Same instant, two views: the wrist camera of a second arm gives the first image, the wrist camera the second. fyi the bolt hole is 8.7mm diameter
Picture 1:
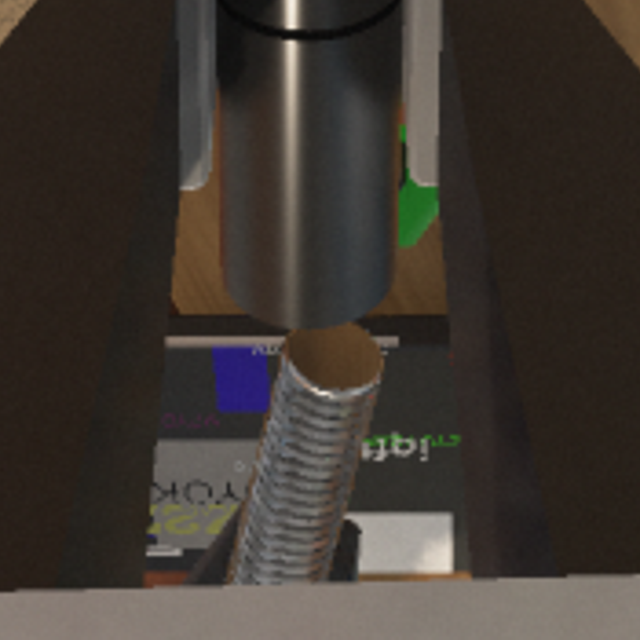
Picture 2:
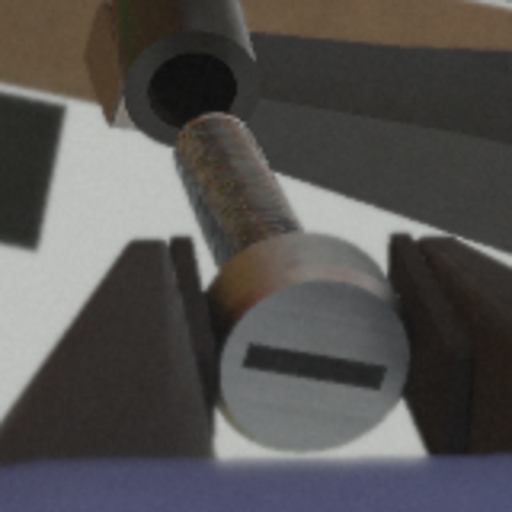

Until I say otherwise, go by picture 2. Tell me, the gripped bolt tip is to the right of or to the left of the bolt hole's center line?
right
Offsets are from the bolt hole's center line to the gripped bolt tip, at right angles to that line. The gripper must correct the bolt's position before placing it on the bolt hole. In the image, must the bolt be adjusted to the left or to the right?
To the left
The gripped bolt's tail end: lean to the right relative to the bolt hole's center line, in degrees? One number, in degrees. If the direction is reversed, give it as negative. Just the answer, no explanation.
5.2
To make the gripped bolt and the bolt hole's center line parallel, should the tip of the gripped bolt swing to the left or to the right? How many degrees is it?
right, 5.2 degrees
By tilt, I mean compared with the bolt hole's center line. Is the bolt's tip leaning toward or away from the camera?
It's leaning away from the camera.
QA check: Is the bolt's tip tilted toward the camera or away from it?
The tip is tilted 9.5° away from the camera.
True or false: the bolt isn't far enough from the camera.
False
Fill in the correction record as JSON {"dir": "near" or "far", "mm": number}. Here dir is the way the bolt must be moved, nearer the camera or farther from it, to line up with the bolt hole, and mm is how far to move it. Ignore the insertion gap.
{"dir": "near", "mm": 2.6}
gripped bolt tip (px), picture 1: [334, 353]
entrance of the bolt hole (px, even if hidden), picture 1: [309, 263]
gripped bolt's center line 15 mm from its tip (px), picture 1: [297, 497]
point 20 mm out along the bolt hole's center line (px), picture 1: [308, 460]
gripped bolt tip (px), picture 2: [213, 150]
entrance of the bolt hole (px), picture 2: [192, 91]
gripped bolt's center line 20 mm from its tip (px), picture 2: [256, 241]
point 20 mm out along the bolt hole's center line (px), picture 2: [216, 209]
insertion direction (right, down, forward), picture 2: [-0.05, -0.51, 0.86]
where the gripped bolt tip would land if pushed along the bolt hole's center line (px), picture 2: [205, 111]
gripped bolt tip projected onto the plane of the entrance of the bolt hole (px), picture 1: [335, 281]
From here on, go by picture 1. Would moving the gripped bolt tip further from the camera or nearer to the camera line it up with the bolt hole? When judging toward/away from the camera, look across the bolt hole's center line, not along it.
further
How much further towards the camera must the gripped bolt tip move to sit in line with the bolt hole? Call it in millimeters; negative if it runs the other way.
-1.9
